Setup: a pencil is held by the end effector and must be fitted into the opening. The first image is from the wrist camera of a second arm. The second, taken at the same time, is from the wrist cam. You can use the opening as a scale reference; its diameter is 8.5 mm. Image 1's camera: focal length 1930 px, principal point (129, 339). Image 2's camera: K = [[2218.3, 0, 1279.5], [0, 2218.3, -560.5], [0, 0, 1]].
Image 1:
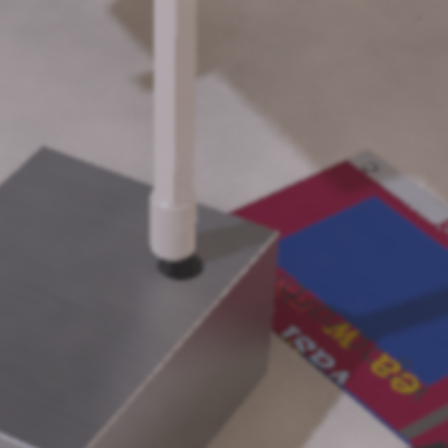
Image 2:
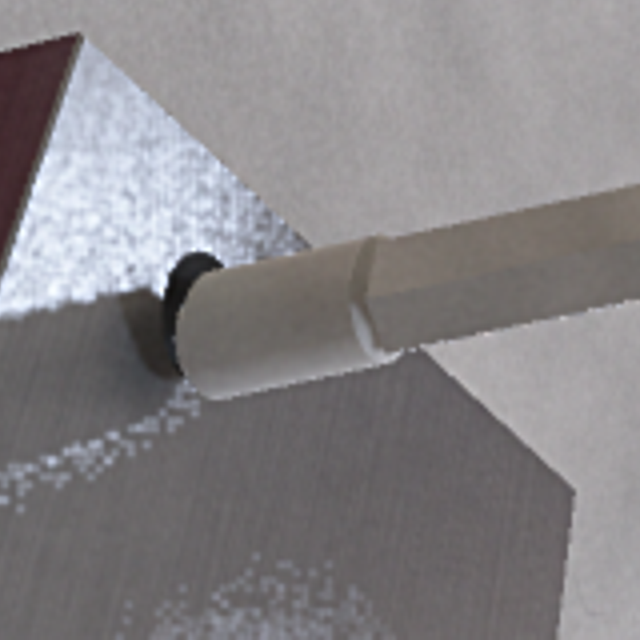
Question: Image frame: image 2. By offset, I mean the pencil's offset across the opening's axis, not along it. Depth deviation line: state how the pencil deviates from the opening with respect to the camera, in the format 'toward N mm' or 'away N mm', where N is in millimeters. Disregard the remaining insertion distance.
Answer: toward 3 mm
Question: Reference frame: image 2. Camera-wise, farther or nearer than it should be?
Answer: Nearer
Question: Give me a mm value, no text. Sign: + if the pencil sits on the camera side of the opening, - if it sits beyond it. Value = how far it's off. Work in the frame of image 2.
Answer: 3
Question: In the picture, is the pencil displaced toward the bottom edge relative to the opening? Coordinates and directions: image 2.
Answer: Yes
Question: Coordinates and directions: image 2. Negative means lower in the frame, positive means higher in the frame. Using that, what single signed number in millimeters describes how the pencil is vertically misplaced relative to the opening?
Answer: -1 mm
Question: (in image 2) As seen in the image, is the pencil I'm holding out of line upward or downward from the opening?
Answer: downward
